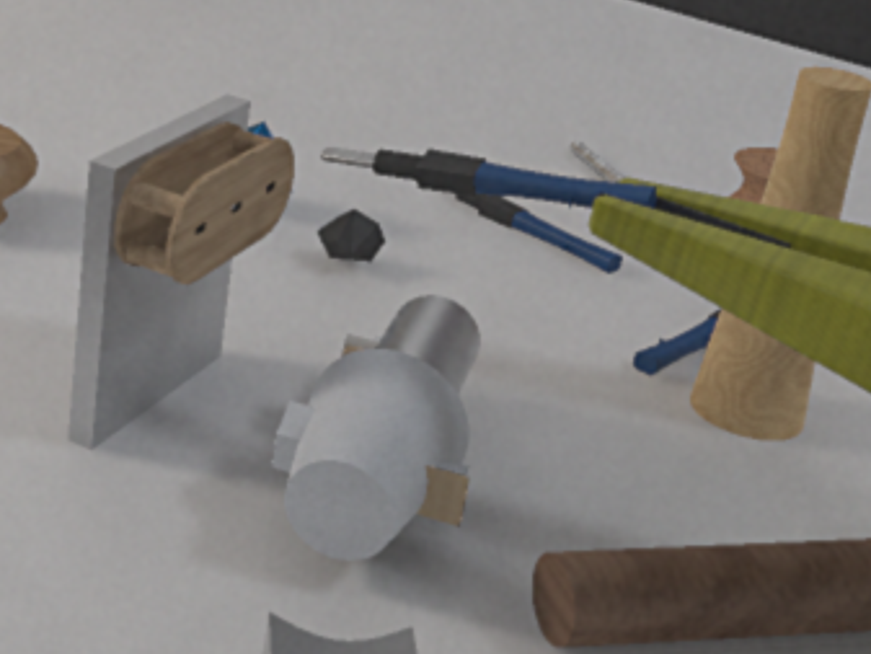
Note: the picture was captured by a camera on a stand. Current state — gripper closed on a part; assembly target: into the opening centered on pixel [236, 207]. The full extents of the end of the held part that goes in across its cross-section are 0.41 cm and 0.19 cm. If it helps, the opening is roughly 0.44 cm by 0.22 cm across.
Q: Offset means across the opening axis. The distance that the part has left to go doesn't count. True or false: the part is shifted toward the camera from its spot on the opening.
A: False
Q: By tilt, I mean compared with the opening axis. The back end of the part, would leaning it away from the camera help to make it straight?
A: Yes
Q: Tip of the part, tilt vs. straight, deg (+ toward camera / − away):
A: -2°
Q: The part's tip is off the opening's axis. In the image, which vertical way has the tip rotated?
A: Down
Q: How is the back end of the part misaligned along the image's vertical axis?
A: Tilted up
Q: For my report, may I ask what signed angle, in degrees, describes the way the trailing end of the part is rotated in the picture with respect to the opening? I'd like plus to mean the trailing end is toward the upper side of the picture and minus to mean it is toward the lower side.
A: +7°
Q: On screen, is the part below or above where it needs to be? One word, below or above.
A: above
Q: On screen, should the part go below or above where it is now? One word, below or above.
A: below
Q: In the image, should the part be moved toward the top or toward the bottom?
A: Bottom
